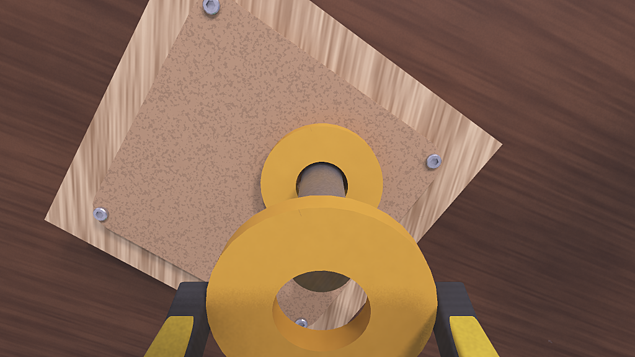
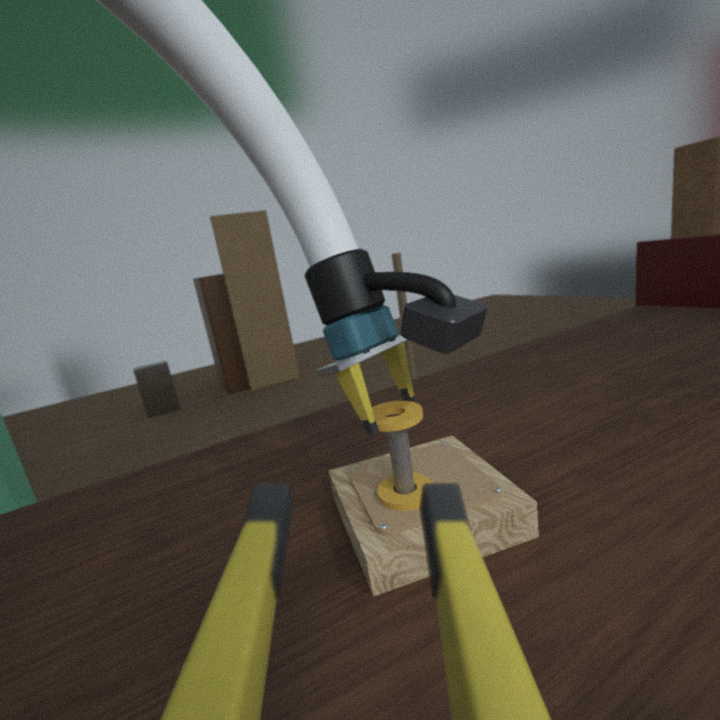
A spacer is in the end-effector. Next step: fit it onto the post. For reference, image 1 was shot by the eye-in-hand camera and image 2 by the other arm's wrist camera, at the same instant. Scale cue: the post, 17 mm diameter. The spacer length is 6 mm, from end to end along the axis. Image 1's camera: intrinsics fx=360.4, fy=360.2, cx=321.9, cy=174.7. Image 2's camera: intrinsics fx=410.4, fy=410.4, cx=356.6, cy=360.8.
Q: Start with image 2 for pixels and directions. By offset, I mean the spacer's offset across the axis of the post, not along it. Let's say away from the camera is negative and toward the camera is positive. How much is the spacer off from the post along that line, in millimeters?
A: -0.8 mm
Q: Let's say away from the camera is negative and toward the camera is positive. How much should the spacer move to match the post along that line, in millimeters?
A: +0.8 mm
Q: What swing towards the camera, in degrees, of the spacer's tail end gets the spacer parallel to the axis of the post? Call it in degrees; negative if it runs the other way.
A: 0
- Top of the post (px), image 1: (321, 263)
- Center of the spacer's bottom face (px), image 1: (321, 293)
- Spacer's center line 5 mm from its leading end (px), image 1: (321, 308)
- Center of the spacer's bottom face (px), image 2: (393, 418)
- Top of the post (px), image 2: (396, 430)
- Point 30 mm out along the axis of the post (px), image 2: (391, 396)
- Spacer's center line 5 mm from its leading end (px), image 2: (392, 413)
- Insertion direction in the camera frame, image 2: [0.16, 0.95, 0.25]
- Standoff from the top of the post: 9.9 mm
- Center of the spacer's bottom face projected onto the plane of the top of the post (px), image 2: (395, 429)
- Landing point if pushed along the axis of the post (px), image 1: (321, 268)
